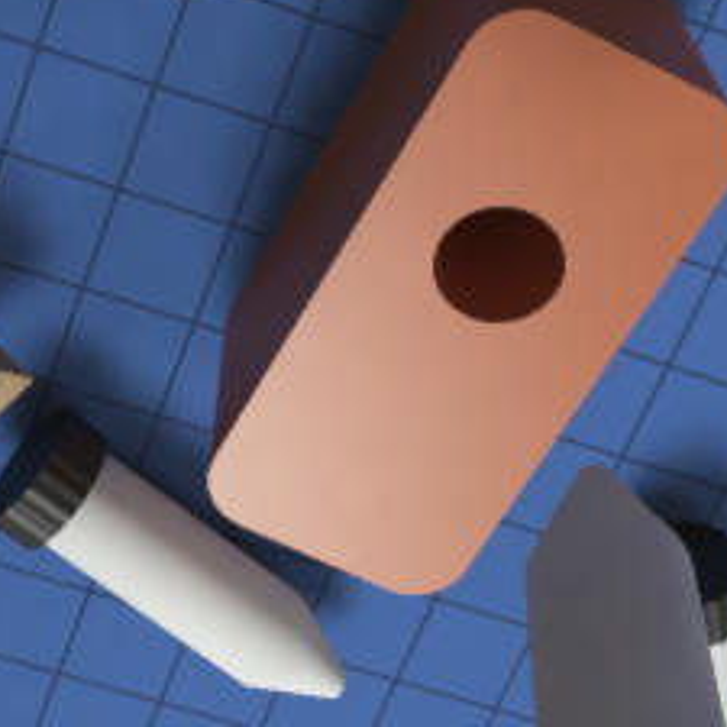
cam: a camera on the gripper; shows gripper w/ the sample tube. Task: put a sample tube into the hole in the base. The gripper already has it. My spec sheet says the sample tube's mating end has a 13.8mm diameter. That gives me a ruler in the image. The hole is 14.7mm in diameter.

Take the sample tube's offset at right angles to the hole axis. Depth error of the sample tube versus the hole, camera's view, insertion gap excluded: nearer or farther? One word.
farther
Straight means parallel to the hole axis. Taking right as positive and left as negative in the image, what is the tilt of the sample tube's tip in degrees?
4°
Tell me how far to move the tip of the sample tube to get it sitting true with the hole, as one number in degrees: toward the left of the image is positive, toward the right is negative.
4°
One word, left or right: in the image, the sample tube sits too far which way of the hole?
right
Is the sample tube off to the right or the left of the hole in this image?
The right
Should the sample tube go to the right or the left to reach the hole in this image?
The left
